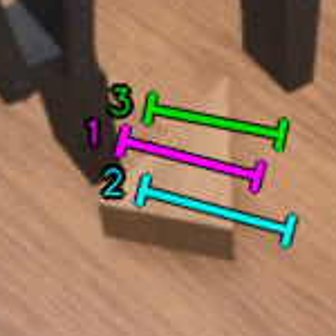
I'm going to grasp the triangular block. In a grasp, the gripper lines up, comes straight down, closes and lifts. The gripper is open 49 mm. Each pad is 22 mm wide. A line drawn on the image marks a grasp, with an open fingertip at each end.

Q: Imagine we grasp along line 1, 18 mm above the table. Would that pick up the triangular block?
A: No.
